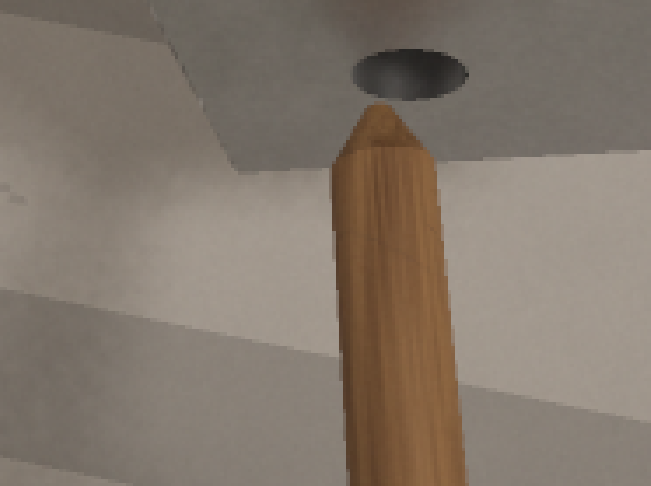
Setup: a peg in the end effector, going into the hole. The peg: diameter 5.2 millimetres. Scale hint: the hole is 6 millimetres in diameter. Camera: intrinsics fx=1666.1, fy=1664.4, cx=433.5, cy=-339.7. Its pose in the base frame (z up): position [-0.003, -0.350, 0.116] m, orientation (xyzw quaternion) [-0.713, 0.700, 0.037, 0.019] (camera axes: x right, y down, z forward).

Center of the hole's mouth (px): [409, 75]
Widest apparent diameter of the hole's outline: 118 px
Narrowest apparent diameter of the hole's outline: 51 px
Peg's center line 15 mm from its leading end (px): [403, 425]
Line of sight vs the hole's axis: 65 deg
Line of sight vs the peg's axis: 65 deg
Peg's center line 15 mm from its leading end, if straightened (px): [374, 427]
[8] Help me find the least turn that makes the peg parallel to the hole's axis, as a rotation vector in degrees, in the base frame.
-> [-3, 0, -4]
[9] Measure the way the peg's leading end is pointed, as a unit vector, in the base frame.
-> [0.75, 0.16, -0.64]
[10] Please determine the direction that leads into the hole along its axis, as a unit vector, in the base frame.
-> [0.76, 0.08, -0.65]
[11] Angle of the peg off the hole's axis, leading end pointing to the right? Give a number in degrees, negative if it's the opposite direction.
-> -5
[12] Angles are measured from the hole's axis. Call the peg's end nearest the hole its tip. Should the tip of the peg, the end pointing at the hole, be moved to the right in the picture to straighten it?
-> Yes
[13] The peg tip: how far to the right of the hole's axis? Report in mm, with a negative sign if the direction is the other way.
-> -1.6
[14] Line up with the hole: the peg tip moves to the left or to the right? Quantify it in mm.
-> Right, 1.6 mm
